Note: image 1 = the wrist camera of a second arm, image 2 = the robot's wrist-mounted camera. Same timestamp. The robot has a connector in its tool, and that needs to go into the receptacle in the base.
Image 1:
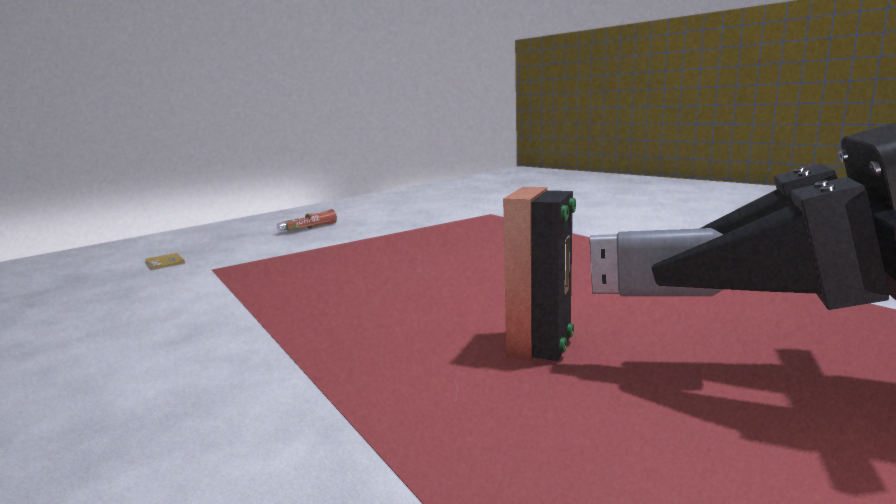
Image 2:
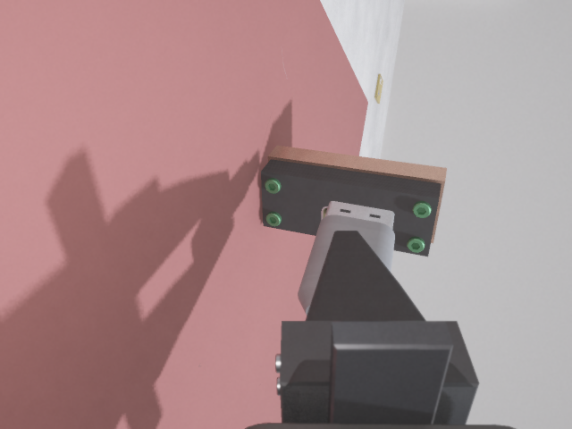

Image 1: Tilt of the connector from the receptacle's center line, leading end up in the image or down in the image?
down
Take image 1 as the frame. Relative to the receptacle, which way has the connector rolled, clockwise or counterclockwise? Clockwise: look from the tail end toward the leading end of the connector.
clockwise
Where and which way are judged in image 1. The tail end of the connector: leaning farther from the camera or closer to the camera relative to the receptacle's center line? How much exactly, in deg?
3 degrees farther
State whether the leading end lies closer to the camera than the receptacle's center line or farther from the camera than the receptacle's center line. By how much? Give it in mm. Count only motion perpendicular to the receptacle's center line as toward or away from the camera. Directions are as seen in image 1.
13.2 mm closer
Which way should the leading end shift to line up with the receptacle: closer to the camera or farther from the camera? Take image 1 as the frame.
farther
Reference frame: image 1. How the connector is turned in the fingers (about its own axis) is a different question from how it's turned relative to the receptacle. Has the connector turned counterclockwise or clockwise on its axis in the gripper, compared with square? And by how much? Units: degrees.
4 degrees clockwise
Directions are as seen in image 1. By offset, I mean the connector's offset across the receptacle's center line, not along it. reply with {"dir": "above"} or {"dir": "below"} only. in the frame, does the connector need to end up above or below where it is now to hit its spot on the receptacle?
{"dir": "below"}
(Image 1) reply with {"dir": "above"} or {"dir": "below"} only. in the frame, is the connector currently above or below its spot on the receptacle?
{"dir": "above"}
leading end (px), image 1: (591, 264)
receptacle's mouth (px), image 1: (567, 264)
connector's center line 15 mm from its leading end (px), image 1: (629, 263)
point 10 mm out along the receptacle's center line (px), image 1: (589, 266)
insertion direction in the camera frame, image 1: [-0.92, -0.07, 0.39]
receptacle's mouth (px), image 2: (352, 220)
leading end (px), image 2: (360, 213)
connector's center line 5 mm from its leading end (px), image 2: (358, 221)
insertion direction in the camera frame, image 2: [0.33, -0.51, 0.79]
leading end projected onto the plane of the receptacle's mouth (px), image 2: (366, 197)
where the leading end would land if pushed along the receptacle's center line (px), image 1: (561, 262)
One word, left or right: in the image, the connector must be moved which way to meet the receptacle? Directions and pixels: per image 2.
left
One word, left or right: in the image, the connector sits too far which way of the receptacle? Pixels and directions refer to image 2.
right
